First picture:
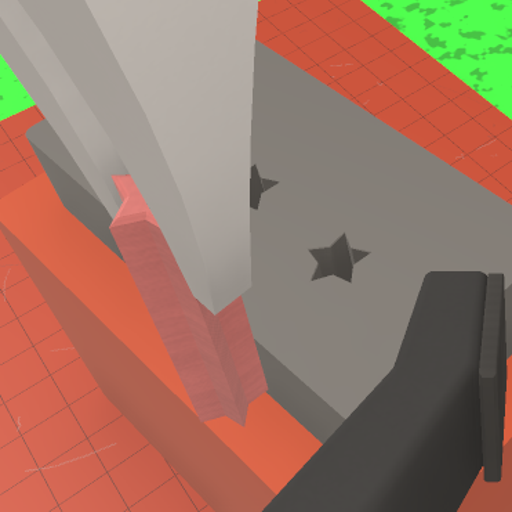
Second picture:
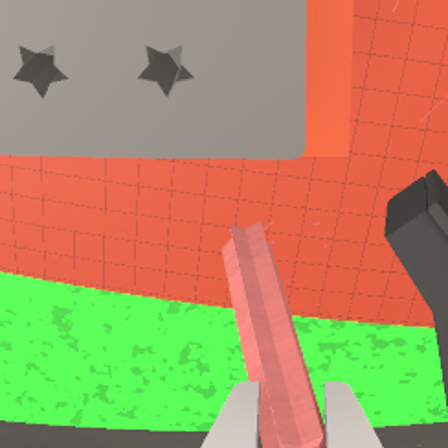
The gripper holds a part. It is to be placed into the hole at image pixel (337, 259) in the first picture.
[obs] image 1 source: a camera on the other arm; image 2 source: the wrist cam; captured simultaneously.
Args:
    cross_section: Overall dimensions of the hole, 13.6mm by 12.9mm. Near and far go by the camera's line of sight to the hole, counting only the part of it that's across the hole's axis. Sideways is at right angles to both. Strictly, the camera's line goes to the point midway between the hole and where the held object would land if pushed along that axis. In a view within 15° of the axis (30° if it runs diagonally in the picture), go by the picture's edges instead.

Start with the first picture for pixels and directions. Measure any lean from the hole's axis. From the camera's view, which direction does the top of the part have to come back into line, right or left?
Left
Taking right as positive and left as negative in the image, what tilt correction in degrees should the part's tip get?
2.8°
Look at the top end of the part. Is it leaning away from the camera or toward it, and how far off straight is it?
Toward the camera, 11.1 degrees
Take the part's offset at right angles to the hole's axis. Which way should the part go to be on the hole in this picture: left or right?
right
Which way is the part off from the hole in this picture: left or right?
left
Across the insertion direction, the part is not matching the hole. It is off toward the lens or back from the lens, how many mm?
Toward the lens, 32.5 mm.
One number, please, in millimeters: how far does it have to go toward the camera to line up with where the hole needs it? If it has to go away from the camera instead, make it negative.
-32.5 mm
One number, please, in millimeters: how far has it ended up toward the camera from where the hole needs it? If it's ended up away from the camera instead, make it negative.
+32.5 mm
